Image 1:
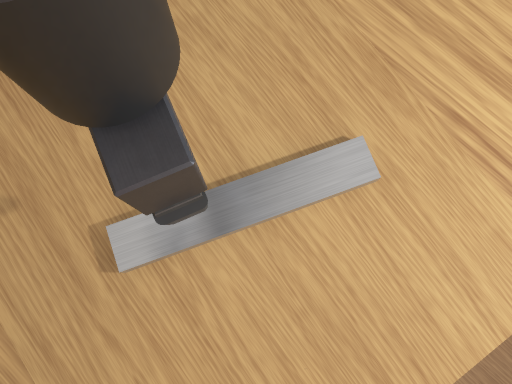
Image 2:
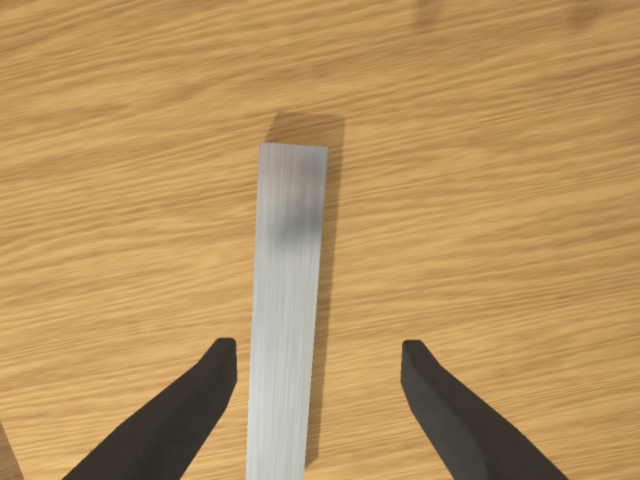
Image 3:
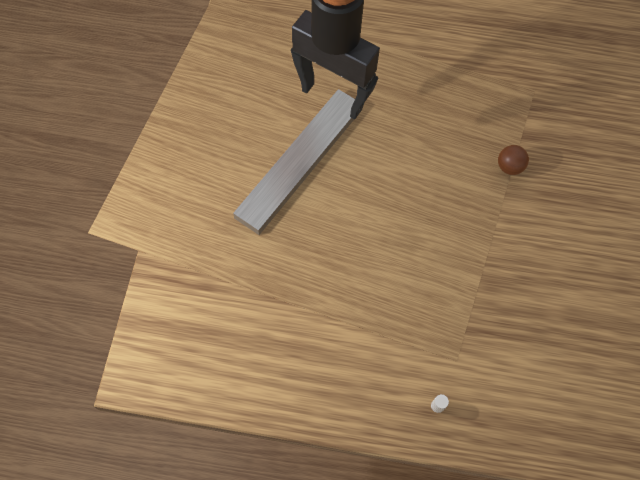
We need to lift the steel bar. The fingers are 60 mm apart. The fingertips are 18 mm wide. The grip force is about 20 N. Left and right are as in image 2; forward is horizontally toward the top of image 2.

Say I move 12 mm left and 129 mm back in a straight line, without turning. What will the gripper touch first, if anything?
Nothing
